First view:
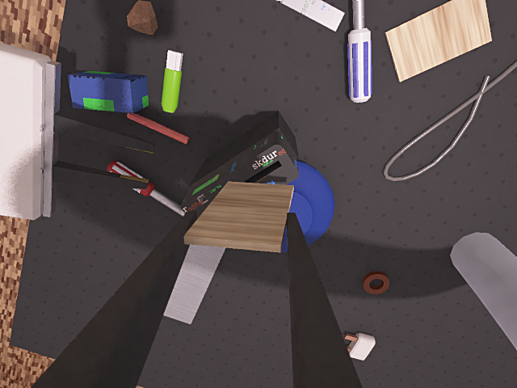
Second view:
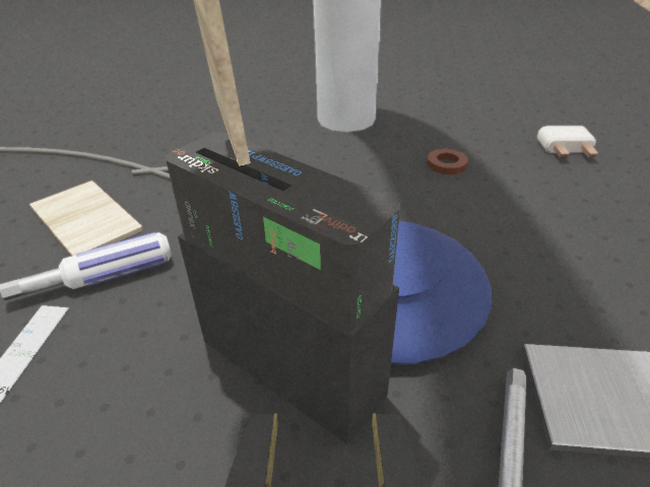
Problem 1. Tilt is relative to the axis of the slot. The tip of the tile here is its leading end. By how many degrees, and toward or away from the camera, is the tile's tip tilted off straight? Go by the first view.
3 degrees, away from the camera.
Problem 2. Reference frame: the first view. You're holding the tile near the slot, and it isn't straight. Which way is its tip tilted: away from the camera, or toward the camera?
away
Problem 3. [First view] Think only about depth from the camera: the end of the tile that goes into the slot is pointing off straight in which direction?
Away from the camera
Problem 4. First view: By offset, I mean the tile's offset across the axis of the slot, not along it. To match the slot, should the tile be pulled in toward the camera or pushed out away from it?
Pushed out
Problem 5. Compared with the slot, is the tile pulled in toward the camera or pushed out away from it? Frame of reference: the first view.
Pulled in
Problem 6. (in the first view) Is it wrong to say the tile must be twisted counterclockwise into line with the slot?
No
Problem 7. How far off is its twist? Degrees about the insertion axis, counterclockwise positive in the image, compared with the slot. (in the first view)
-34
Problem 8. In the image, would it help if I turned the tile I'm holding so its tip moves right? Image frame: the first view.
No
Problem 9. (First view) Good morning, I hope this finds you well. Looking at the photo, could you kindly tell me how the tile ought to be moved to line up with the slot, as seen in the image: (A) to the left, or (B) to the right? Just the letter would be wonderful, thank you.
A
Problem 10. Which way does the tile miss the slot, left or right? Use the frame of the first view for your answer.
right
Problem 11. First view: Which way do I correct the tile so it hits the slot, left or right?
left
